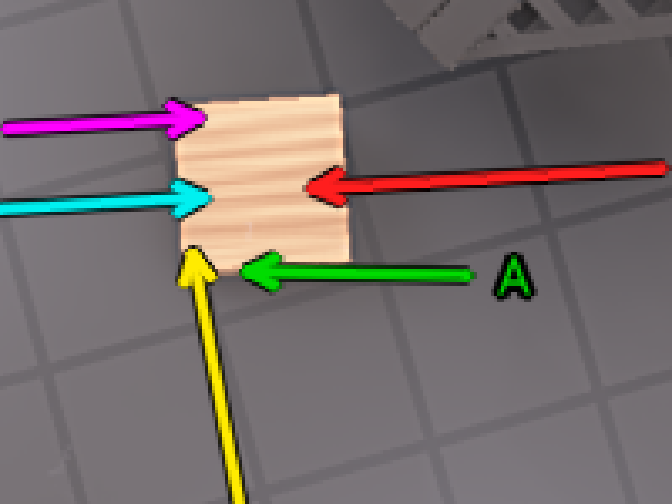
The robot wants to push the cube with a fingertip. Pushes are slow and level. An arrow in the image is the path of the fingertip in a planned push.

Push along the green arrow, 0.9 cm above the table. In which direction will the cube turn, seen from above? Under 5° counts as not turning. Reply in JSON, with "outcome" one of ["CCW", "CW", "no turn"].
{"outcome": "CW"}
